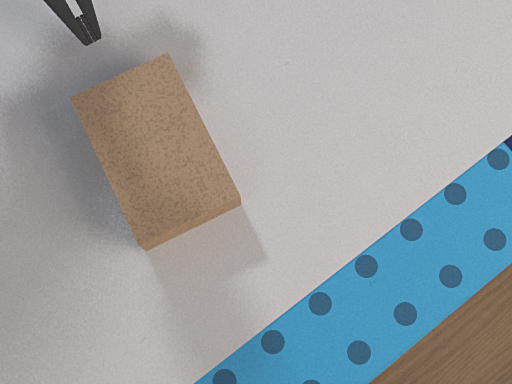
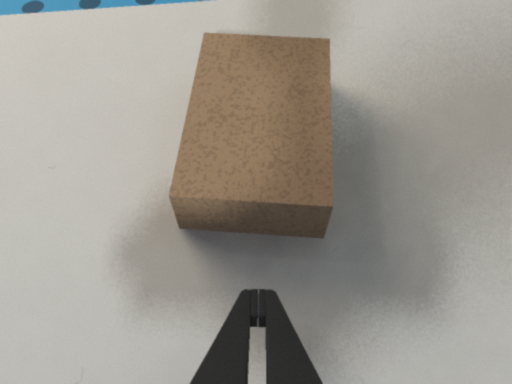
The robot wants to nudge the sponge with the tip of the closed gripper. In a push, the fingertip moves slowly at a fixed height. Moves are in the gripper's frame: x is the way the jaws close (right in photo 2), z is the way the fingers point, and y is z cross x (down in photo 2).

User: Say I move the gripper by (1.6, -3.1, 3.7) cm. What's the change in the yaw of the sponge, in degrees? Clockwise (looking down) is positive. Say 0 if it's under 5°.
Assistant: -10

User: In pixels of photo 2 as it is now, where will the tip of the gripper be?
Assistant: (298, 178)

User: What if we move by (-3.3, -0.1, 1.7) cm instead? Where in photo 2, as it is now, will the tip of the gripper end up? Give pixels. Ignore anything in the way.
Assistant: (172, 265)

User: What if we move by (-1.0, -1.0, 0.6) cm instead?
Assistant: (231, 259)
